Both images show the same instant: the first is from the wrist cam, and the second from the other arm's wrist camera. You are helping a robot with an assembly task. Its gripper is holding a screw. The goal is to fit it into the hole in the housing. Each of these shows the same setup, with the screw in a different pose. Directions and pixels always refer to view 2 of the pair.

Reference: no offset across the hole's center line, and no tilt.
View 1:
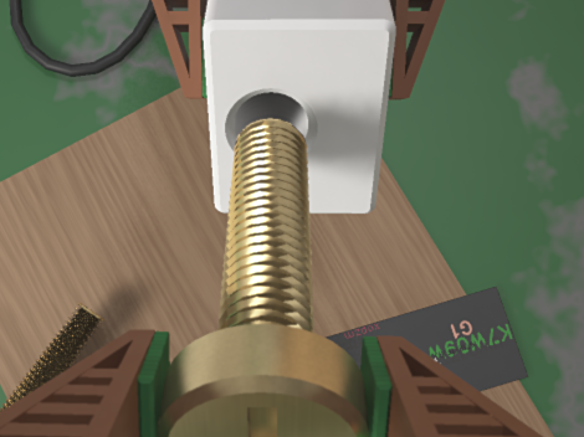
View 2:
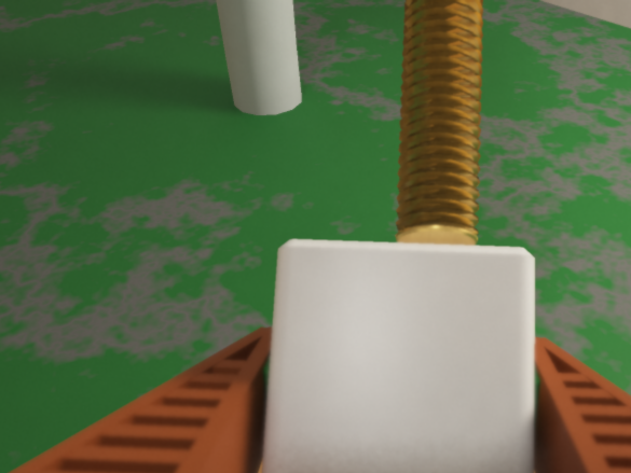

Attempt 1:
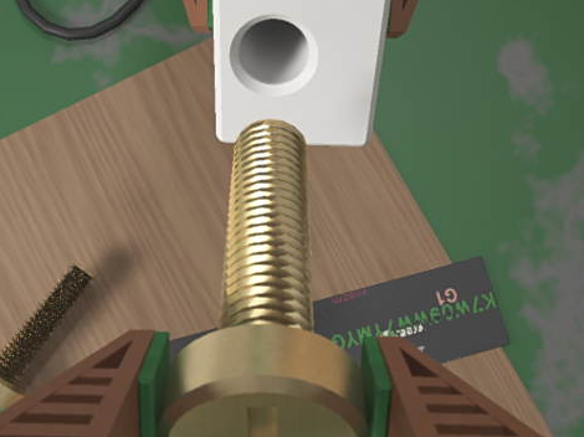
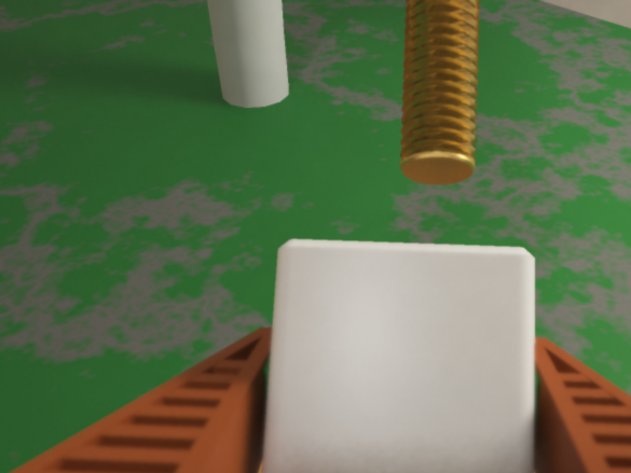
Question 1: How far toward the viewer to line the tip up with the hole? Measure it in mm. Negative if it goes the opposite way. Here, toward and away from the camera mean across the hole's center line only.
8.4

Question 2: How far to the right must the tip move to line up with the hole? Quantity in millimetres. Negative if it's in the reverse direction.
0.3

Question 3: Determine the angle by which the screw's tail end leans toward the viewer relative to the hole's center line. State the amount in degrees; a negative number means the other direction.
0.0
